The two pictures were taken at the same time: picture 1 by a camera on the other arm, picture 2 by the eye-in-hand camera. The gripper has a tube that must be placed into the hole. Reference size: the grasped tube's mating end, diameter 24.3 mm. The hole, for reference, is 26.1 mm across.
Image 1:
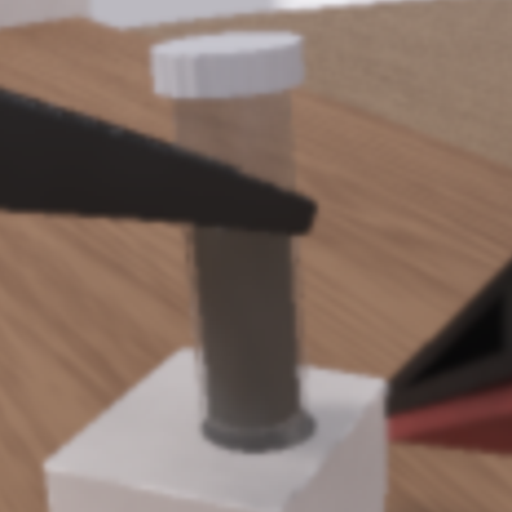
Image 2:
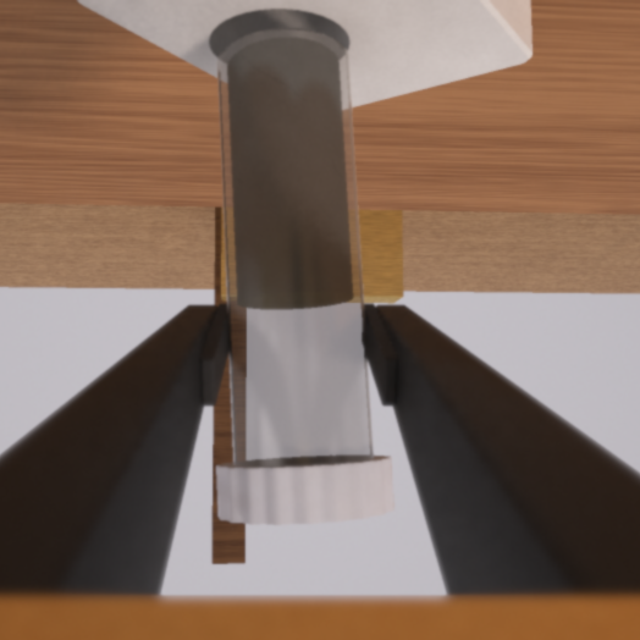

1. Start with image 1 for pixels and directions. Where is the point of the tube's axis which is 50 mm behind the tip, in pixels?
[238, 195]
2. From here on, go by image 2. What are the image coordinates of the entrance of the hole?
[279, 45]
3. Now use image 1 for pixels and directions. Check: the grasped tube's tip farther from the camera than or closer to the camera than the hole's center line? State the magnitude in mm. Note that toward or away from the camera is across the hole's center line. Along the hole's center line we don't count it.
farther, 0.3 mm
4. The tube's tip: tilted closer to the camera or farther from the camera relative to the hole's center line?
closer
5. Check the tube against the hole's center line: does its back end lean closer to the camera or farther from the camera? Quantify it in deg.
farther, 2°
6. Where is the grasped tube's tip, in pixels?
[254, 414]
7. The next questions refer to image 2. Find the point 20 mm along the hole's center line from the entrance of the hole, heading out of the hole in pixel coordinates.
[279, 149]
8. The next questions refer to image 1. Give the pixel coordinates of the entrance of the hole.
[258, 426]
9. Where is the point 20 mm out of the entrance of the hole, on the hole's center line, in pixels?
[255, 343]
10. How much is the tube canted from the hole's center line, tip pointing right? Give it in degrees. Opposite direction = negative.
2
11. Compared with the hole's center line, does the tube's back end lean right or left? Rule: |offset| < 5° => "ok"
ok
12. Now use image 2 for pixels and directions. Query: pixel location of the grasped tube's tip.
[282, 57]
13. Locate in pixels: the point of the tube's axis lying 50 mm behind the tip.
[296, 326]
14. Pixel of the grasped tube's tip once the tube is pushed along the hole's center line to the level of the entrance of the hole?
[282, 43]
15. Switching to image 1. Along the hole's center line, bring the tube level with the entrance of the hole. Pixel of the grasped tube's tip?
[255, 425]
